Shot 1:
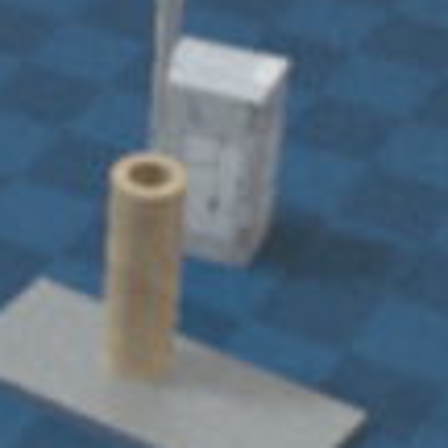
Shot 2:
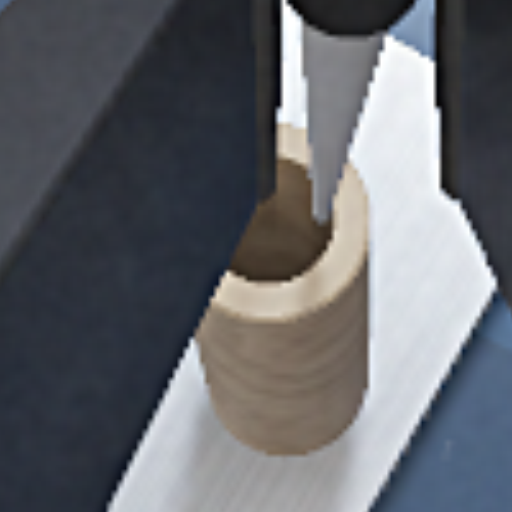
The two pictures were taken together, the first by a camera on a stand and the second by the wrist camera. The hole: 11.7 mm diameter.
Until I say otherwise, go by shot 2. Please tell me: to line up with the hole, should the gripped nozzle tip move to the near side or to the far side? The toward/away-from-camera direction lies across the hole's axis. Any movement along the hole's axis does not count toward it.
Far side

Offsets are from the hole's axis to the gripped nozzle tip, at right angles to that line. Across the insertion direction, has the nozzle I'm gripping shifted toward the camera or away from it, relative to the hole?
It has shifted toward the camera.

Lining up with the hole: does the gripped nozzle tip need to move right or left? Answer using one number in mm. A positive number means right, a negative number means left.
-5

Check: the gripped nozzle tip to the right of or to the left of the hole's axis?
Right

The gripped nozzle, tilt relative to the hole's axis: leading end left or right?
Left

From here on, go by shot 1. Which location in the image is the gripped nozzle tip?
(156, 147)

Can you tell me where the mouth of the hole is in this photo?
(149, 174)

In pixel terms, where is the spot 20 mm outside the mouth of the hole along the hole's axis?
(154, 103)

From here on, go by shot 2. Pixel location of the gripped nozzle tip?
(321, 214)

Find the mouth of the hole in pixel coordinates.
(269, 218)

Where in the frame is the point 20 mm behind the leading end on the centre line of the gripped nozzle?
(330, 143)

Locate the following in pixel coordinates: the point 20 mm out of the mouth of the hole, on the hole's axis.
(260, 143)

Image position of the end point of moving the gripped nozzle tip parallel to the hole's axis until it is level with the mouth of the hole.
(322, 231)

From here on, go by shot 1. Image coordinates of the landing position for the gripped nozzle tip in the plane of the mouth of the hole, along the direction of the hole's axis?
(154, 164)
